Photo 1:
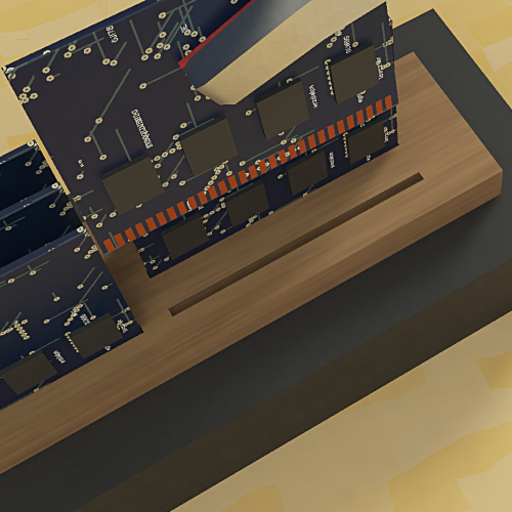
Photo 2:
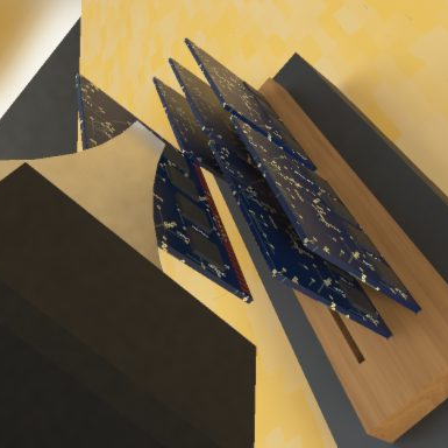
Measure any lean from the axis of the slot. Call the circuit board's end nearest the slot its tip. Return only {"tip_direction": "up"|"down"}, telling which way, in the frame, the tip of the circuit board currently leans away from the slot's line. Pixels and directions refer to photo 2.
{"tip_direction": "down"}

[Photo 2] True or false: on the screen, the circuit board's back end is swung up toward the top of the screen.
True

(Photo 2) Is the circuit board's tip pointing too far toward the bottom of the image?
Yes

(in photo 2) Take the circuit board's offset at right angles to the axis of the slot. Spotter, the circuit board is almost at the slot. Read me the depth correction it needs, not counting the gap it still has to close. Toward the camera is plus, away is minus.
+6.6 mm

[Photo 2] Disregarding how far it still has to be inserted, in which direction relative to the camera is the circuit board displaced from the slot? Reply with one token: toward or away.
away

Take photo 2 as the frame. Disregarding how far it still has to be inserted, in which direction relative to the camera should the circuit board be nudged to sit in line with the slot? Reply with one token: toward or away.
toward

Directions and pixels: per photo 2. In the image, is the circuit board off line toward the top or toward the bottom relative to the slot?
Toward the top

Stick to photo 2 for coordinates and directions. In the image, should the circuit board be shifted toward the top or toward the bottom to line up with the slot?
Toward the bottom

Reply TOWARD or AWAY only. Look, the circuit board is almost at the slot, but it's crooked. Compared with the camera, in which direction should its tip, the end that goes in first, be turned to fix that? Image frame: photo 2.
TOWARD

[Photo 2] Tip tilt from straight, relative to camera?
1.9° away from the camera.

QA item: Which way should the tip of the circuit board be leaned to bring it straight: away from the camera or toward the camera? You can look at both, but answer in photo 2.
The tip should be leaned 1.9° toward the camera.
